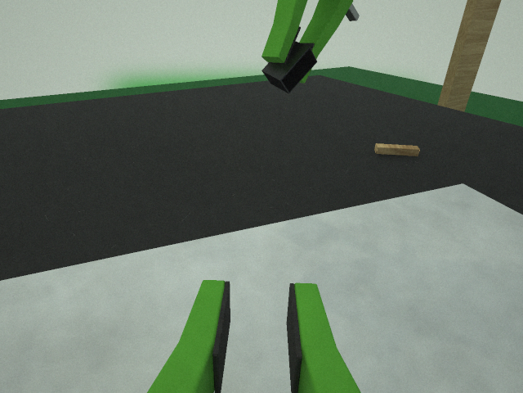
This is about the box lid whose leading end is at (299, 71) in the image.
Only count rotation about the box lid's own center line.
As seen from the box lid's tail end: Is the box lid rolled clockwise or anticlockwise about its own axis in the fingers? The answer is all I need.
anticlockwise
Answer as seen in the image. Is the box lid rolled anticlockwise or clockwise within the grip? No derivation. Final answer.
clockwise
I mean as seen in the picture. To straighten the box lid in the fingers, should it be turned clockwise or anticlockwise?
anticlockwise
